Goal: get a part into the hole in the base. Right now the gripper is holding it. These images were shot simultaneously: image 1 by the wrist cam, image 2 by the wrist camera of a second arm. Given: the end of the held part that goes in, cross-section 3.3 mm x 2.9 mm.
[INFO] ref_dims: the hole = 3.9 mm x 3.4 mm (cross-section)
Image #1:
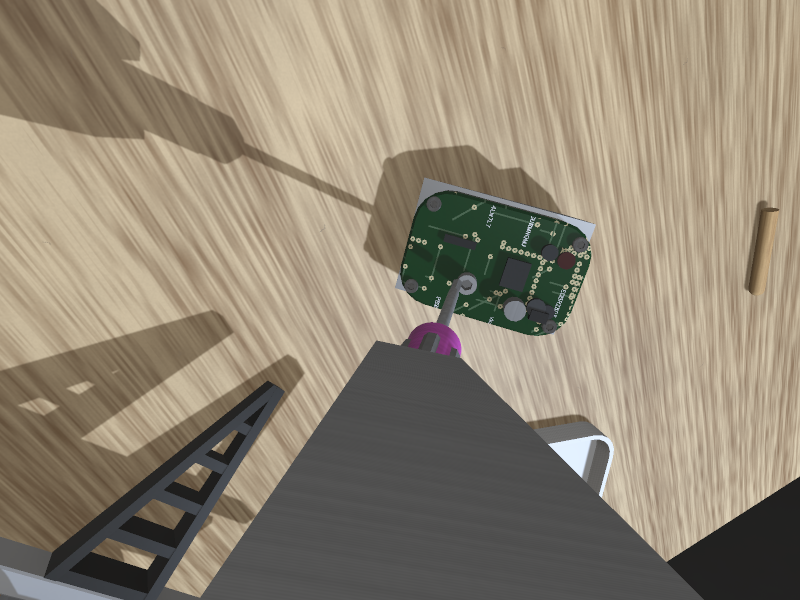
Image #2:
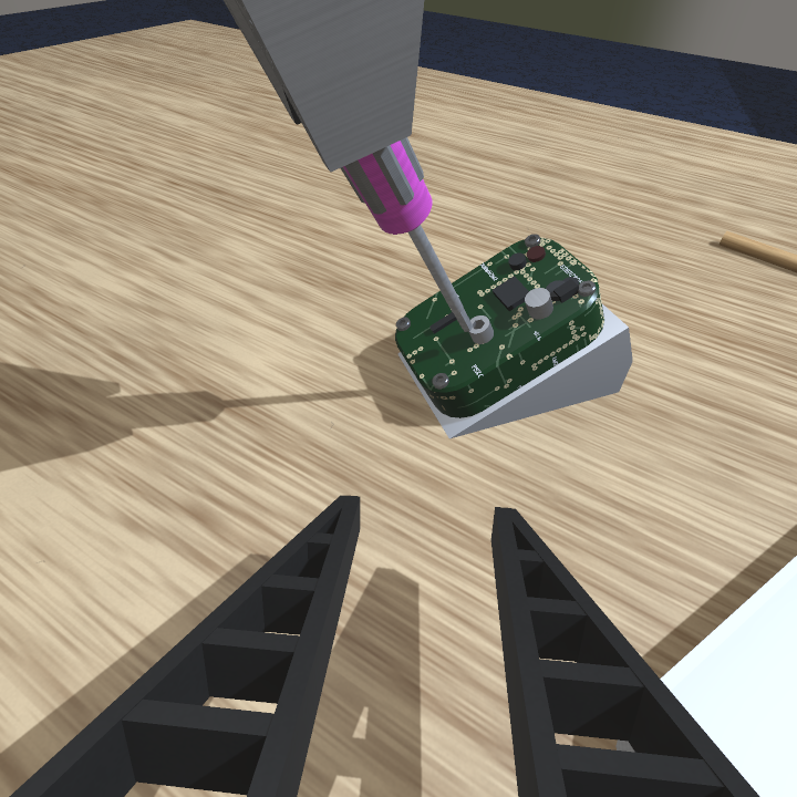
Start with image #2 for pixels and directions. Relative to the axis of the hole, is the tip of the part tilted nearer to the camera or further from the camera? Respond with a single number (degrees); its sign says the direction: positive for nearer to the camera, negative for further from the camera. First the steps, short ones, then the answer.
If it were straight, the part would be seen about 44° from end-on
It's seen about 37° from end-on
Its back end leans 44 - 37 = 7° nearer to the camera, so its tip points further from the camera
Final answer: -7
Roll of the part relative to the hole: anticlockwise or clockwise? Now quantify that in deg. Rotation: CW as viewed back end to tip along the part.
0 deg
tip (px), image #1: (457, 283)
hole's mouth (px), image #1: (466, 285)
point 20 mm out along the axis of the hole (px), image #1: (466, 300)
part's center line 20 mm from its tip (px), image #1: (449, 304)
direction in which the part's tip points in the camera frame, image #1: [0.23, -0.34, 0.91]
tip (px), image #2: (467, 327)
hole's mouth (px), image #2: (478, 324)
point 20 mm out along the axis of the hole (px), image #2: (456, 276)
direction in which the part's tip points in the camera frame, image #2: [0.39, 0.42, 0.82]
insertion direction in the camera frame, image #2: [0.40, 0.53, 0.75]
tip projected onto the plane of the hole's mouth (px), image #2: (468, 330)
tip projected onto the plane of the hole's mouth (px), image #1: (457, 282)
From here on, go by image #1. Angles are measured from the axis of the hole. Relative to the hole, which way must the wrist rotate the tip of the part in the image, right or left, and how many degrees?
Left, 5 degrees
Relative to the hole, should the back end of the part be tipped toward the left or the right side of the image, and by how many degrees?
Toward the right side, 5 degrees
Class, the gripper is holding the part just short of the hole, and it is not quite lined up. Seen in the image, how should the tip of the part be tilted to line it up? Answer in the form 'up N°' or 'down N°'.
down 6°
